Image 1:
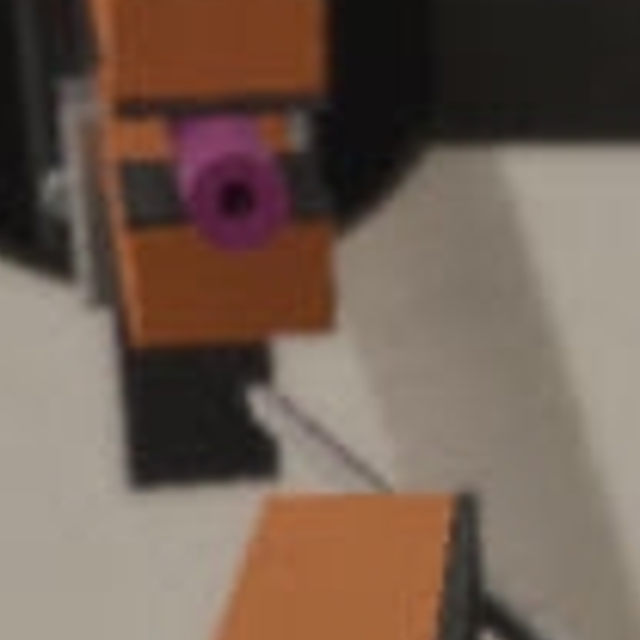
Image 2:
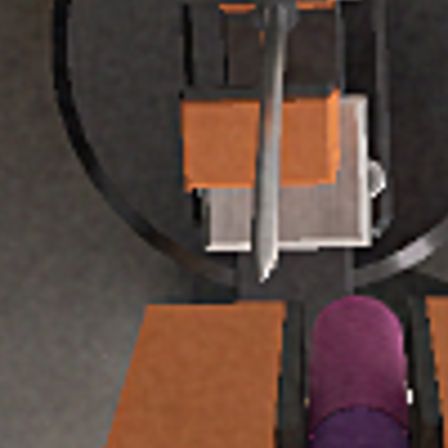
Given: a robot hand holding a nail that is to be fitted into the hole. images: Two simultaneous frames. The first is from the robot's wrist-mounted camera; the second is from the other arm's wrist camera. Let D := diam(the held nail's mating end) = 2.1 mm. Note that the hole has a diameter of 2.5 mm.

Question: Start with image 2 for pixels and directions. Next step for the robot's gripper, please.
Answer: Swing the nail's back end 12 degrees away from the camera, pivoting on its tip. Shift the nail 6.9 mm right and 1.6 mm towards the camera. Then slide it straight in.
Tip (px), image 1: x=252, y=388
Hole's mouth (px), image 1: x=238, y=203
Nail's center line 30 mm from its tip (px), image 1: x=443, y=559
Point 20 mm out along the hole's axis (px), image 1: x=268, y=281
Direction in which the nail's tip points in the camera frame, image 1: [-0.41, -0.37, 0.83]
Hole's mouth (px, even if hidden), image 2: x=356, y=339
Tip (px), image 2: x=262, y=279
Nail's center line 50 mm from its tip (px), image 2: x=274, y=21
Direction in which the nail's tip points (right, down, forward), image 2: [0.04, 0.59, -0.81]
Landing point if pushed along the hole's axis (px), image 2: x=252, y=355
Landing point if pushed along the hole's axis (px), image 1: x=230, y=315
